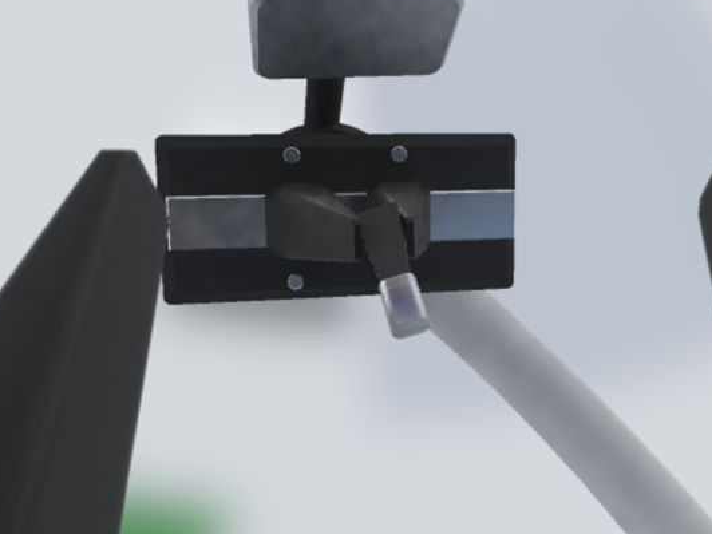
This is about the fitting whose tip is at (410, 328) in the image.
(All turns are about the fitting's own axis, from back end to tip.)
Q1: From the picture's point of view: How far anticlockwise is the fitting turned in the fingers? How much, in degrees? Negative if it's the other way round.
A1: 19
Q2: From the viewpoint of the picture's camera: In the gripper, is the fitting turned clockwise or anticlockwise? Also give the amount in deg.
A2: 19 deg anticlockwise
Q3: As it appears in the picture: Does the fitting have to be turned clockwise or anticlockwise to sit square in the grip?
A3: clockwise
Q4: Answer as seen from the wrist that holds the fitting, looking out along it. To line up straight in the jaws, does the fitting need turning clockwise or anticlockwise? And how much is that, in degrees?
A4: 19 deg anticlockwise
